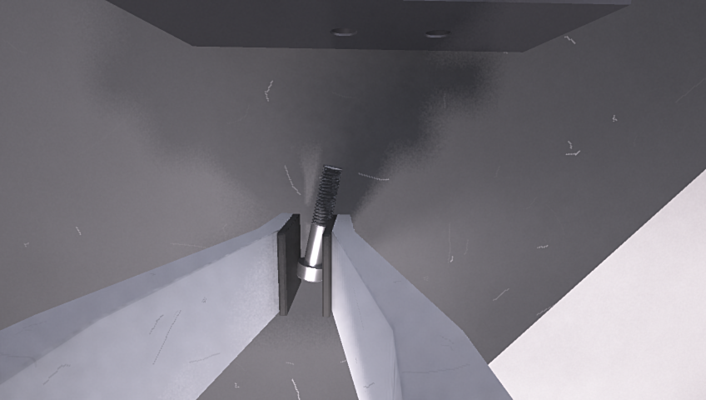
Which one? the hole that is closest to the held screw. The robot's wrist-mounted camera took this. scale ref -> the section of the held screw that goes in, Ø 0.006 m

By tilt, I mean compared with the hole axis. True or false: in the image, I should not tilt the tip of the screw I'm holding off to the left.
False

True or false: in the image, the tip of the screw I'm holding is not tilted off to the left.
True

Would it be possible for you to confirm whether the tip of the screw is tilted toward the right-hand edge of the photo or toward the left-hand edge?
It is tilted toward the right-hand edge.

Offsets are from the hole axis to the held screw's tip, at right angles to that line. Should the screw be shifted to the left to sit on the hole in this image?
No

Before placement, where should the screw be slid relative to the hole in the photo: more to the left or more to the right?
It should be slid more to the right.

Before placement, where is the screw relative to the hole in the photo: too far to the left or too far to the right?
It's too far to the left.
